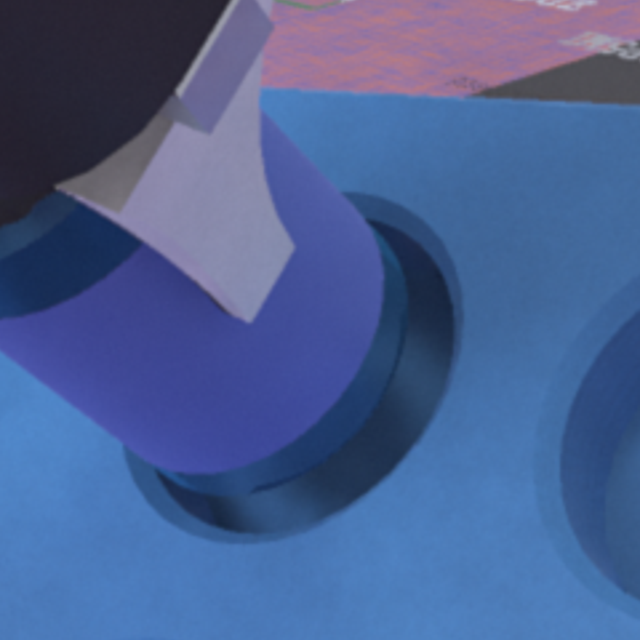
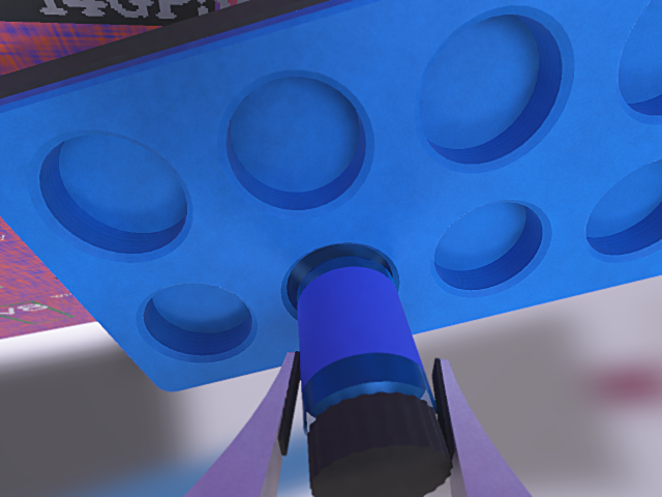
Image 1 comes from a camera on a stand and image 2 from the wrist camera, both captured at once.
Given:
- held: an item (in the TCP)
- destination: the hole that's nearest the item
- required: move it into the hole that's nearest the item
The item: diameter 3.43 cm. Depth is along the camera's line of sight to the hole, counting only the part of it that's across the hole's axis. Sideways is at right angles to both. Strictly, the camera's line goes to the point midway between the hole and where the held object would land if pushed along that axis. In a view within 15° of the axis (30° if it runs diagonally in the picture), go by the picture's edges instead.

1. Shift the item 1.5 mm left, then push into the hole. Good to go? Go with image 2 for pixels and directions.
Yes. It's already straight, so go ahead.
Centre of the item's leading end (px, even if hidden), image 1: [275, 358]
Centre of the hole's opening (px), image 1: [286, 362]
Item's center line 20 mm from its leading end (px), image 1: [173, 266]
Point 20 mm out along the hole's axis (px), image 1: [184, 270]
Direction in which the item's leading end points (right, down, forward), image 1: [0.43, 0.41, 0.81]
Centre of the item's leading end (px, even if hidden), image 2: [345, 290]
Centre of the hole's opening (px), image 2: [340, 290]
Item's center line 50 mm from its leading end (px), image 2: [371, 426]
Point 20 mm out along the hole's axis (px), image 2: [348, 334]
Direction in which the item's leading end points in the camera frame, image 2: [-0.10, -0.60, 0.79]
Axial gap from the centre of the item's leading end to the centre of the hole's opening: 0.2 mm
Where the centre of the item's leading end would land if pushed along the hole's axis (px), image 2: [345, 290]
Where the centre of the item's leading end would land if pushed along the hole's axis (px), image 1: [276, 358]
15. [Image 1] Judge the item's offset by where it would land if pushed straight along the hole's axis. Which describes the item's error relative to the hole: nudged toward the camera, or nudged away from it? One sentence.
It's nudged away from the camera.
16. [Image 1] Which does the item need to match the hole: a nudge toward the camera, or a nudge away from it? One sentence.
It needs a nudge toward the camera.
